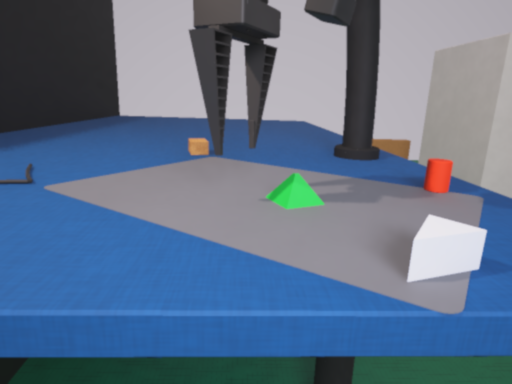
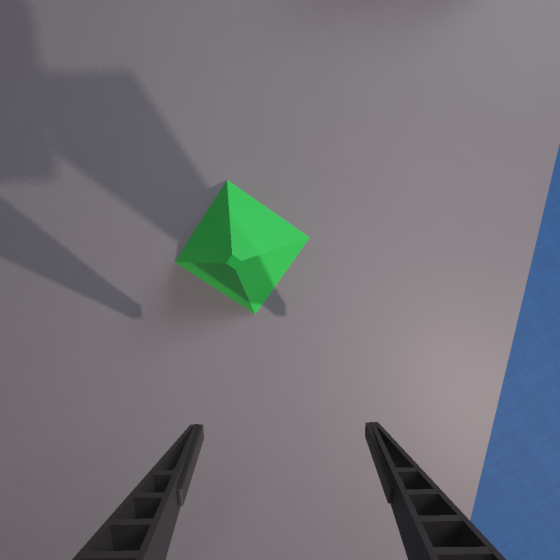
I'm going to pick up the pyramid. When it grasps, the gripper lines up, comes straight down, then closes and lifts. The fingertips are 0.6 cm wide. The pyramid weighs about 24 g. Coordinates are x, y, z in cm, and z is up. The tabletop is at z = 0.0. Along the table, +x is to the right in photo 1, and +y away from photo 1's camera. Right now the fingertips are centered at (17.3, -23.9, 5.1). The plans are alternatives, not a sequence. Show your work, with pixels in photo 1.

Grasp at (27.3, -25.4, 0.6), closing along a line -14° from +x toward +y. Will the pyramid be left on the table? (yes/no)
Open fingertips: (297, 194) and (355, 199)
Their height above the table: 0.6 cm
Way in: a finger hits the pyramid at (296, 173).
Answer: yes

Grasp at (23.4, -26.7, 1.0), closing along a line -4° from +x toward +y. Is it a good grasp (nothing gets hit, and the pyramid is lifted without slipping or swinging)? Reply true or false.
Open fingertips: (262, 193) and (322, 196)
Their height above the table: 1.0 cm
Way in: clear.
The fingers overlap it by 1.2 cm from their tips.
They meet a corner or a slope.
That's too steep for friction to hold.
Answer: false
